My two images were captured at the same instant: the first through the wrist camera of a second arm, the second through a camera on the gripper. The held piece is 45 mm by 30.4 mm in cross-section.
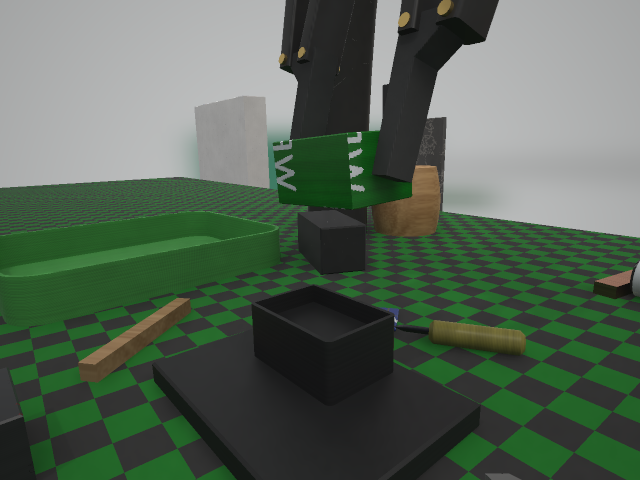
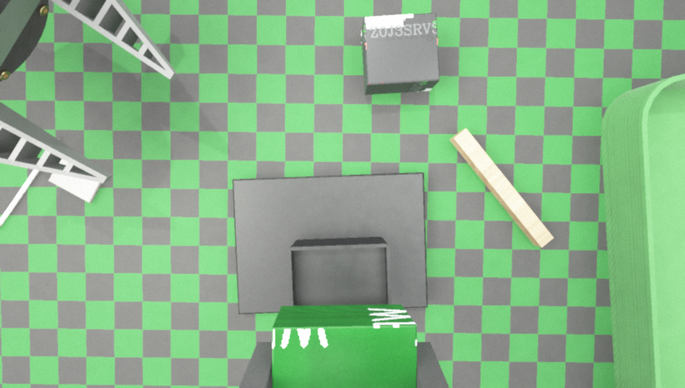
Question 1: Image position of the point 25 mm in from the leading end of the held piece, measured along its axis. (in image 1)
(337, 135)
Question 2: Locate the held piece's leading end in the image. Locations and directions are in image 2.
(341, 345)
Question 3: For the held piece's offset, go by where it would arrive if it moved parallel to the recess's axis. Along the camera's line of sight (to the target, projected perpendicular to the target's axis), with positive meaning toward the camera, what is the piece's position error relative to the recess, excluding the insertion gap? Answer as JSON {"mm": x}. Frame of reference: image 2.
{"mm": -13.2}
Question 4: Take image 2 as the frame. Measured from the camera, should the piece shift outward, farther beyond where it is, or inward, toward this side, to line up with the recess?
Inward
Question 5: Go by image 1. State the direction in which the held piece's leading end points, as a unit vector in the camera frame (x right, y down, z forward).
[0.09, 0.97, 0.22]
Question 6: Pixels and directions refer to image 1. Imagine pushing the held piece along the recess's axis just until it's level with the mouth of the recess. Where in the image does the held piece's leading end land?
(343, 299)
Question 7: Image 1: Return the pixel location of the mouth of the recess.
(319, 308)
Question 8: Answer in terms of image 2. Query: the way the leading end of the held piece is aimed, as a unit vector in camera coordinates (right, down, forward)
[-0.05, 0.02, 1.00]
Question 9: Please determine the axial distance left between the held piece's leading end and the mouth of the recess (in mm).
41.5 mm
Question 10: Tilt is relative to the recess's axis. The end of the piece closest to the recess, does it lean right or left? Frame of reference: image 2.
It leans left.
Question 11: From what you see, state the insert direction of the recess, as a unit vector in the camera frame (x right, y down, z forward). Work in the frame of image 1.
[0.02, 0.97, 0.22]
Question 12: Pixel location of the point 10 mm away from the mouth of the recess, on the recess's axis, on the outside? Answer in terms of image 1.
(319, 284)
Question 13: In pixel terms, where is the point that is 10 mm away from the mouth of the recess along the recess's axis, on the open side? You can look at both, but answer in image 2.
(339, 287)
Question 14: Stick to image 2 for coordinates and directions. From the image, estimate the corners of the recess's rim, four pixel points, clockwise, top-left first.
(290, 250), (386, 247), (388, 311), (293, 315)
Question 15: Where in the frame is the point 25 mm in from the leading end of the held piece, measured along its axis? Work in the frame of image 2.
(345, 376)
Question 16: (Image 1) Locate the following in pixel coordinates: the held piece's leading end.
(342, 200)
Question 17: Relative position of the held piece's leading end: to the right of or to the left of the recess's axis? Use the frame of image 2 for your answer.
Right
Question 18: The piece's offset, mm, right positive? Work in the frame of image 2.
1.1 mm
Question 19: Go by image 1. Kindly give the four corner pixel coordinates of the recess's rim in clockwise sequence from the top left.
(254, 302), (313, 285), (390, 314), (328, 340)
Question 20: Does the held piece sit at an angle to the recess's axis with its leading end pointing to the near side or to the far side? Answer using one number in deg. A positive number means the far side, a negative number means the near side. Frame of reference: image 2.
3
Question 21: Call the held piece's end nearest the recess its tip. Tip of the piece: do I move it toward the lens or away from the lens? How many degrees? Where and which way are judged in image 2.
Toward the lens, 3°
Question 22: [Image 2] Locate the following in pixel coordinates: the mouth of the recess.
(339, 281)
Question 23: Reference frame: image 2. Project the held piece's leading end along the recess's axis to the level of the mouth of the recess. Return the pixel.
(341, 308)
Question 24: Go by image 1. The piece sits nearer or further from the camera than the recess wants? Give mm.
Further, 9.2 mm.
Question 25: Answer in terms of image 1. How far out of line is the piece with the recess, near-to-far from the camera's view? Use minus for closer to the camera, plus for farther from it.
+9.2 mm
